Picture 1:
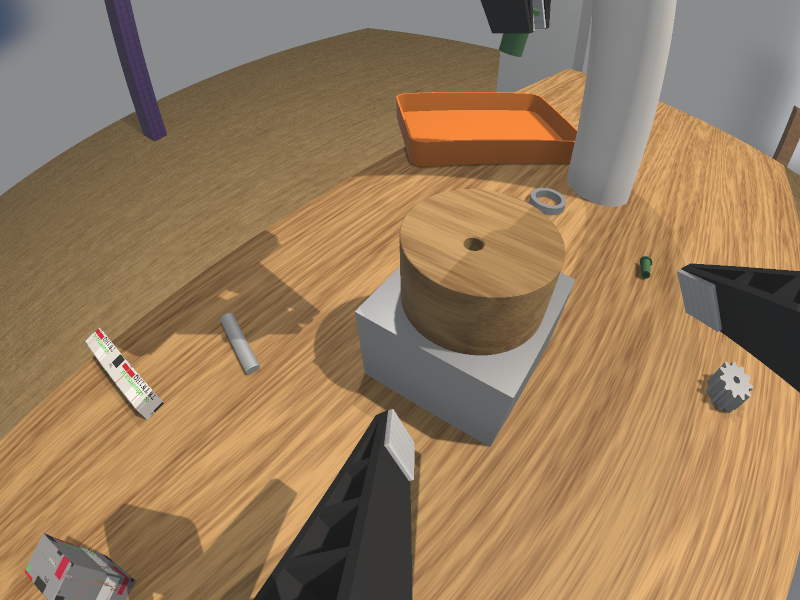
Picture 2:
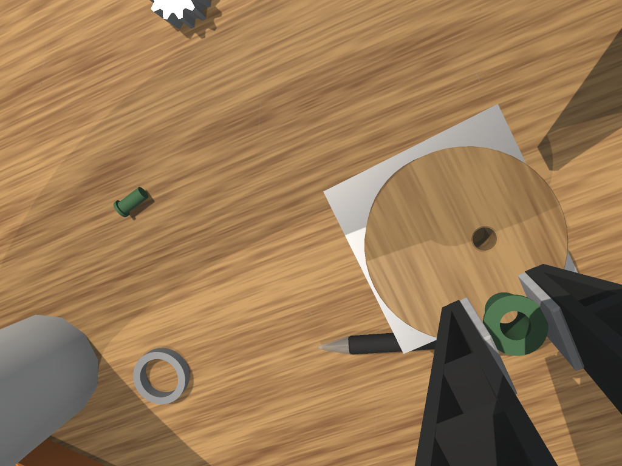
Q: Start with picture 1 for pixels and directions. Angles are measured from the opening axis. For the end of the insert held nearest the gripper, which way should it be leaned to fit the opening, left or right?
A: left

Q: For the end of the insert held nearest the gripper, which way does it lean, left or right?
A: right

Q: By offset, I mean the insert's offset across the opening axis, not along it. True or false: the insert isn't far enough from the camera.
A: False

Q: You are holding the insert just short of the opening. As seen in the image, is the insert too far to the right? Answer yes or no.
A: Yes
